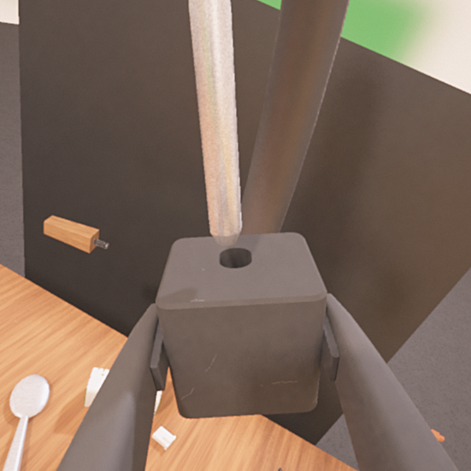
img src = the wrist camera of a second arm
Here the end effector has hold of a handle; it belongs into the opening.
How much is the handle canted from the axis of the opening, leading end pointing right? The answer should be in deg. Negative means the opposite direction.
-0.1
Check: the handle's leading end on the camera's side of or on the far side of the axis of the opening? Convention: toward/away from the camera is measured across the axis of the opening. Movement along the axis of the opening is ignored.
camera's side
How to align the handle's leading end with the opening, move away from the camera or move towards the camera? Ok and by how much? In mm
6.6 mm away
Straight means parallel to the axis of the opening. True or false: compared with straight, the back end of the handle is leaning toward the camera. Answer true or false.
false
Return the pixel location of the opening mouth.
(235, 257)
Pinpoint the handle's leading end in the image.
(227, 241)
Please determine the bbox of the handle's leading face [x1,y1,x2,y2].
[217, 236, 236, 246]
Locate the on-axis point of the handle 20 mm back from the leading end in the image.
(221, 169)
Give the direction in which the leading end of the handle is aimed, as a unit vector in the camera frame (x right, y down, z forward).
[0.04, 0.86, 0.50]
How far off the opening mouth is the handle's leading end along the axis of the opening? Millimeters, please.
8.8 mm
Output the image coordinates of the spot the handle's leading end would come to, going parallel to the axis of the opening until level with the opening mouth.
(229, 268)
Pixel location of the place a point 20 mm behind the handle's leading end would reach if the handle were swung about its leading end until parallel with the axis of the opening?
(221, 169)
